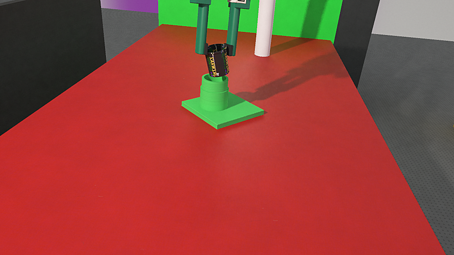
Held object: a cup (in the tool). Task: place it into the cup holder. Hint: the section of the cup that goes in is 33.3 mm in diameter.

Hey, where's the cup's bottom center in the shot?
[219, 72]
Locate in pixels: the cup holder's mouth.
[215, 77]
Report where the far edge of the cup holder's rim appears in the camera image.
[215, 73]
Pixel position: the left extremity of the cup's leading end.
[209, 74]
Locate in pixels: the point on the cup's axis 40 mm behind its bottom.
[215, 50]
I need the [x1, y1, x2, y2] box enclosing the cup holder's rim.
[204, 73, 226, 81]
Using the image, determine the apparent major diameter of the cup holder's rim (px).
22 px
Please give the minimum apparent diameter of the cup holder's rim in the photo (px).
8 px
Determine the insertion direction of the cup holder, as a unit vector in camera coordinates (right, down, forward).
[-0.07, 0.88, 0.47]
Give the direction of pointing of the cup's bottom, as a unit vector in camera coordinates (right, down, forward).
[0.15, 0.83, 0.54]
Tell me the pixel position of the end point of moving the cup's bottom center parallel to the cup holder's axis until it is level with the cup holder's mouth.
[218, 81]
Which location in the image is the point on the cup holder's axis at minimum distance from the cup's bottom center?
[215, 69]
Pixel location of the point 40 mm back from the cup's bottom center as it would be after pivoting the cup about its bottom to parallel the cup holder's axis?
[220, 49]
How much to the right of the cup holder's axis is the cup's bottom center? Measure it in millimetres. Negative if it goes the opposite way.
6.4
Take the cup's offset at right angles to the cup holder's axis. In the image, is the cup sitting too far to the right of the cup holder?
Yes
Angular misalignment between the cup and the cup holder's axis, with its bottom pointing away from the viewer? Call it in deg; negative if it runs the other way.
5.1
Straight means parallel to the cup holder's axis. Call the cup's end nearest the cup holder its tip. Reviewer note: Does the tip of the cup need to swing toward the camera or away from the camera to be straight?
The tip needs to swing 5.1° toward the camera.
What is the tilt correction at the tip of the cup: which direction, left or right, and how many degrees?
Left, 12.5°
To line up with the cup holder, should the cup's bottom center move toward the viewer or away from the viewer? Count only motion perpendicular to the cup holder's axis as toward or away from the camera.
away
